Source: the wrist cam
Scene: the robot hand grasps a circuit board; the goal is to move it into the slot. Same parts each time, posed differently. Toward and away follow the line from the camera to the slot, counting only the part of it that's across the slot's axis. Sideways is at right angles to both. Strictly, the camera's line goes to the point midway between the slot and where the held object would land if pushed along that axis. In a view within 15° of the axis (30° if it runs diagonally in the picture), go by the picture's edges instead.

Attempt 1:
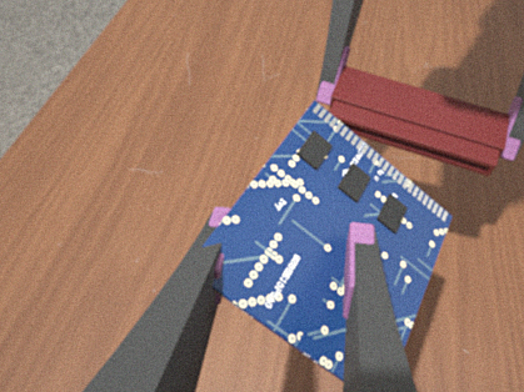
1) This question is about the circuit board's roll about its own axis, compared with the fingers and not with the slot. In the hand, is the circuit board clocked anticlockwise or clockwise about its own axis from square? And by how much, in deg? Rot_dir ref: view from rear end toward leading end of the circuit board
Clockwise, 26°

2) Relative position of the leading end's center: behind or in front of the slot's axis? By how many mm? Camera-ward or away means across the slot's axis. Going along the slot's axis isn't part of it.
In front, 15.7 mm

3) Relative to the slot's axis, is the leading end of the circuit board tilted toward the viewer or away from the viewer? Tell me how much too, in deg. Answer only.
Away, 6°

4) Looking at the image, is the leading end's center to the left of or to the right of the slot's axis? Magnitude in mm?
Left, 6.0 mm

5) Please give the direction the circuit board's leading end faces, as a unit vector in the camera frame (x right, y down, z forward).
[0.41, -0.69, 0.59]

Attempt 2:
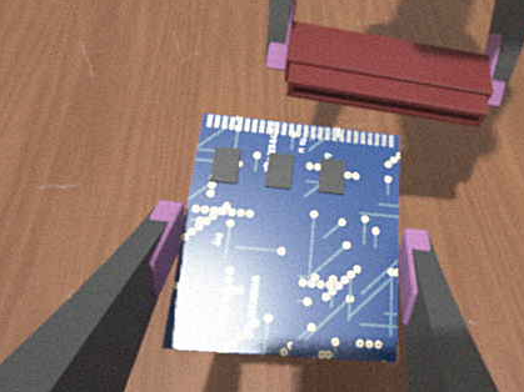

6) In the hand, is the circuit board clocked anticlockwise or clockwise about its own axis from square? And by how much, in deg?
Clockwise, 3°

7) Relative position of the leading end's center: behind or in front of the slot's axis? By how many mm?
In front, 2.3 mm

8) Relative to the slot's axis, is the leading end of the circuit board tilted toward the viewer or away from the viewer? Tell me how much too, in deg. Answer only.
Toward, 11°

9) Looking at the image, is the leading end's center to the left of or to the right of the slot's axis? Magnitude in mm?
Left, 23.5 mm

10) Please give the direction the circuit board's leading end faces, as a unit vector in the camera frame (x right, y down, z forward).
[0.06, -0.94, 0.34]

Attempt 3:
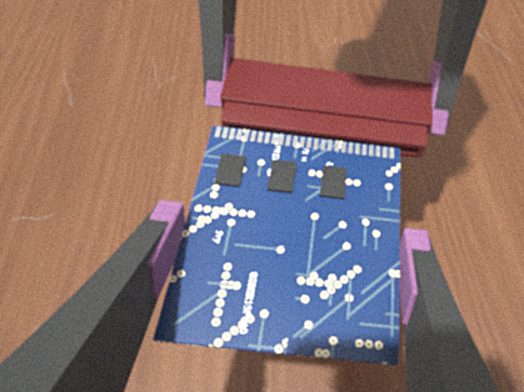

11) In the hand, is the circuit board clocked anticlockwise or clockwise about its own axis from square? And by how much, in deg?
0°

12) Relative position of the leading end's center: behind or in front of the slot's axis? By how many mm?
In front, 0.9 mm

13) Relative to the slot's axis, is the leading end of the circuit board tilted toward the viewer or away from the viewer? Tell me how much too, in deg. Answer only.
0°

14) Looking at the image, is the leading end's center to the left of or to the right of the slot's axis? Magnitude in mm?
Left, 4.9 mm

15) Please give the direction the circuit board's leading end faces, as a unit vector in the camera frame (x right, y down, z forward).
[0.08, -0.85, 0.52]

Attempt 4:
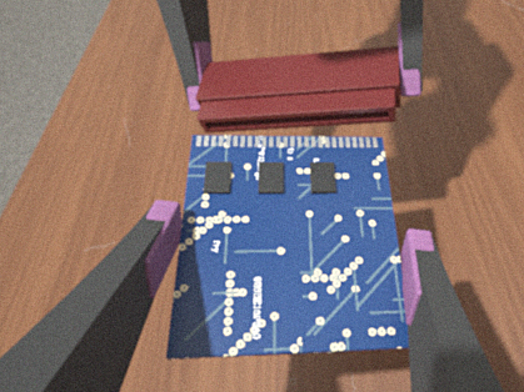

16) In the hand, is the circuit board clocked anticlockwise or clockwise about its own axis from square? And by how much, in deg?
0°

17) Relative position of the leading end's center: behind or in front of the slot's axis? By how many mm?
In front, 0.4 mm

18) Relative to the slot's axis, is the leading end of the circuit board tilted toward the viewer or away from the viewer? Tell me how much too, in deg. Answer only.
Toward, 1°

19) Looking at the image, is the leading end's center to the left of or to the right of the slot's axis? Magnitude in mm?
Left, 0.6 mm

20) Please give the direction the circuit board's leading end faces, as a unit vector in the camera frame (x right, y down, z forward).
[-0.07, -0.86, 0.51]

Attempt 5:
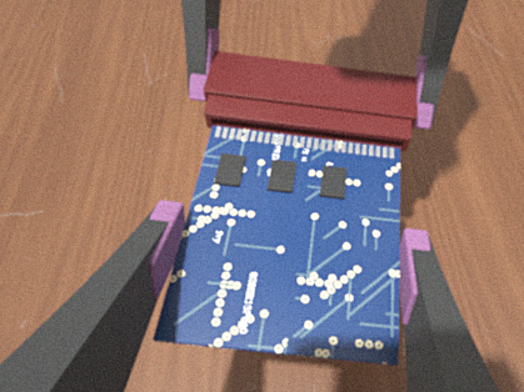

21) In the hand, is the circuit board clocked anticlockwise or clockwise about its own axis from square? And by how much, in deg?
0°

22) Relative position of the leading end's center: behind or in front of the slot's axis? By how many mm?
0.0 mm

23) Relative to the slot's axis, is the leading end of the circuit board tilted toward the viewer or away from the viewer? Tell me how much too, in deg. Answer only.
0°

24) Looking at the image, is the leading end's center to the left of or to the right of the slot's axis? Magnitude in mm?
0.0 mm

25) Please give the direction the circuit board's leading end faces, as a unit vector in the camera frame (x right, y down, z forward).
[0.08, -0.85, 0.52]

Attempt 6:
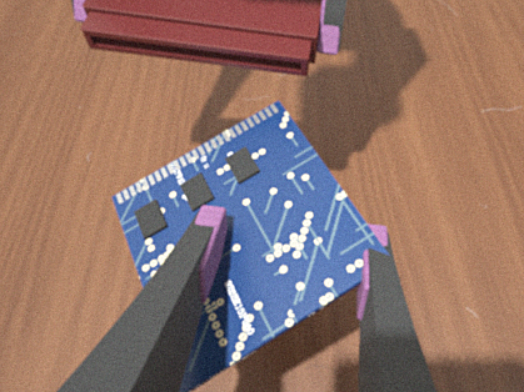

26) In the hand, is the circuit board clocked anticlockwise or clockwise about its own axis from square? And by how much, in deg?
Anticlockwise, 20°

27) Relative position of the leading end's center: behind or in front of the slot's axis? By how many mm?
Behind, 18.9 mm

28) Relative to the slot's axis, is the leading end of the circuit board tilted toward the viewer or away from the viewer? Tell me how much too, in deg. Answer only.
Away, 20°

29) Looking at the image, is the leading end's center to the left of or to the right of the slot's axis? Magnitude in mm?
Right, 7.5 mm

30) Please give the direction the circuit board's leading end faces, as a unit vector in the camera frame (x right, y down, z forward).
[-0.49, -0.70, 0.51]

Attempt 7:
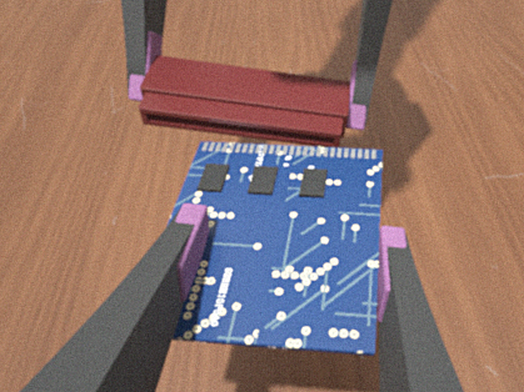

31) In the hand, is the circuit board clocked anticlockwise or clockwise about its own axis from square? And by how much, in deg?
Anticlockwise, 7°

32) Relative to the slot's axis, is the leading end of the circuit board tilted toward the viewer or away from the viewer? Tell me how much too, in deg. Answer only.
0°

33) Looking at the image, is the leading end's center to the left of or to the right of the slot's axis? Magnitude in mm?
Right, 15.3 mm

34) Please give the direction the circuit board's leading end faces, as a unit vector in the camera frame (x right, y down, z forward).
[0.09, -0.76, 0.64]

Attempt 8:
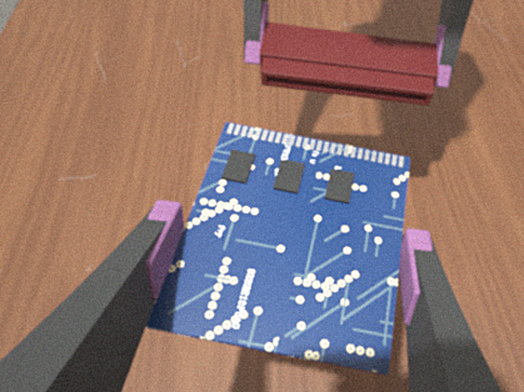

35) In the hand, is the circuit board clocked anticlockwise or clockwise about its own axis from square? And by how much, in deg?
0°

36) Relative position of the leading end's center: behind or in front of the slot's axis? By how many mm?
In front, 10.9 mm

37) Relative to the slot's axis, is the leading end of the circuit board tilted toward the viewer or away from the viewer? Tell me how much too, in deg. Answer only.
Away, 1°

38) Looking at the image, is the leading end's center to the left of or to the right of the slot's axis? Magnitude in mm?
Left, 7.6 mm

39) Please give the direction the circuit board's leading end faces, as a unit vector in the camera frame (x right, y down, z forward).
[0.16, -0.83, 0.54]
